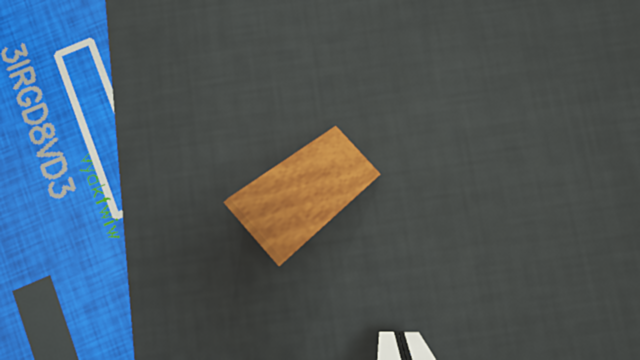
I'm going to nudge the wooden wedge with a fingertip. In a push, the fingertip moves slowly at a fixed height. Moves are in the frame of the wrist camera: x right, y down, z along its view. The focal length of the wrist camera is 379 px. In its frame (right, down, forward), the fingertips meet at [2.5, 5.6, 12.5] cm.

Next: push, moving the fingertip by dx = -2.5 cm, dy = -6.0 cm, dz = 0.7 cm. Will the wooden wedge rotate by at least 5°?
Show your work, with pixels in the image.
The push goes from [397, 350] to [321, 169].
In the image, it goes mostly up.
The center of mass is at [298, 200].
The push's line passes right of the center of mass.
Pushing up, right of the center of mass, turns it counterclockwise.
Answer: Yes.
